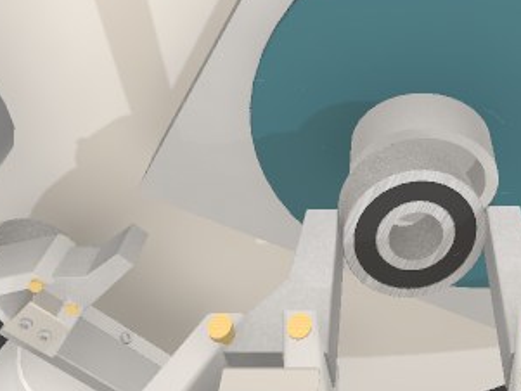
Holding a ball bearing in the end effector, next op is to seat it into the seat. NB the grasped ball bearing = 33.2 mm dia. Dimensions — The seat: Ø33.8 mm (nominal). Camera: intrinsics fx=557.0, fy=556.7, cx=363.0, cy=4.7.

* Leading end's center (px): [405, 203]
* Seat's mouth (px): [423, 183]
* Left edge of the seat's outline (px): [361, 184]
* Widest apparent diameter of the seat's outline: 124 px
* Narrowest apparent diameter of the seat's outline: 85 px
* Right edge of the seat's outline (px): [485, 181]
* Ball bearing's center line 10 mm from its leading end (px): [413, 229]
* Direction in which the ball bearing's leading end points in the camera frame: [-0.11, -0.25, 0.96]
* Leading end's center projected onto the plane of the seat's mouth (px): [404, 164]
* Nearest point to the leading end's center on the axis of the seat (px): [425, 222]

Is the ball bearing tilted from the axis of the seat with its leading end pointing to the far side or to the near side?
Far side

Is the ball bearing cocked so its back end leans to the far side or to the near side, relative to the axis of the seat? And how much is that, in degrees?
Near side, 16 degrees

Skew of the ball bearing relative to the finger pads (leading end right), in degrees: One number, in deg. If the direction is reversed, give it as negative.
-10

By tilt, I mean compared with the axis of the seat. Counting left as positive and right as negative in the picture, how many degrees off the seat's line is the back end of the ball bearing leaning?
-10°

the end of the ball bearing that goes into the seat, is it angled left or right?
left

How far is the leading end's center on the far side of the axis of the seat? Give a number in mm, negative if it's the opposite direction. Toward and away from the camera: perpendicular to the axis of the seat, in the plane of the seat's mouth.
-7.5

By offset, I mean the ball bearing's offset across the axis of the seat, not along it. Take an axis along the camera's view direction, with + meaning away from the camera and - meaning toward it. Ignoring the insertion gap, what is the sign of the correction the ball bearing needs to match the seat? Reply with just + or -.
+
